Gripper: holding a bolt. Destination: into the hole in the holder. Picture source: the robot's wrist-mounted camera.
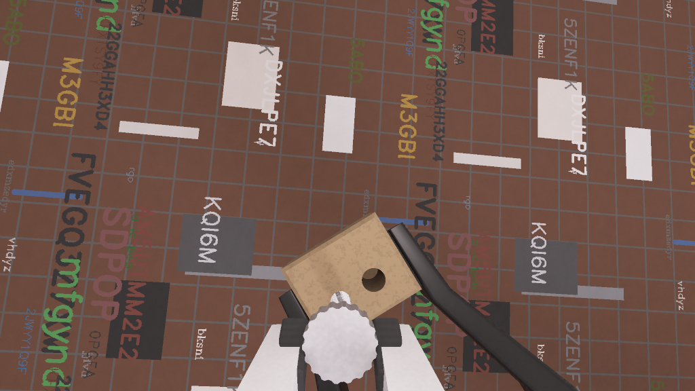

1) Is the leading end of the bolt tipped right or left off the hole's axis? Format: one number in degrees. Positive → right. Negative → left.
0
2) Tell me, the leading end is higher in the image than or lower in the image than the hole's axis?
Lower
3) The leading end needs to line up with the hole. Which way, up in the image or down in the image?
Up
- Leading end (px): (340, 300)
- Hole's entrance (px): (373, 280)
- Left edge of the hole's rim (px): (361, 280)
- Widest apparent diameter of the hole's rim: 24 px
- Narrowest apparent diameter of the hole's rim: 24 px
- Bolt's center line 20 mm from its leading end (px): (340, 316)
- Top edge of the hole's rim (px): (373, 268)
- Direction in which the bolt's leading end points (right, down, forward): [0.00, 0.05, 1.00]
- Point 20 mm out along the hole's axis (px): (379, 291)
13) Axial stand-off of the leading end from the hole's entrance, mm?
Can't tell exactly from nearly end-on: roughly 0 to 7 mm. A side view would settle it.
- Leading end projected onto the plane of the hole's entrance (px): (340, 298)
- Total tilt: 0°
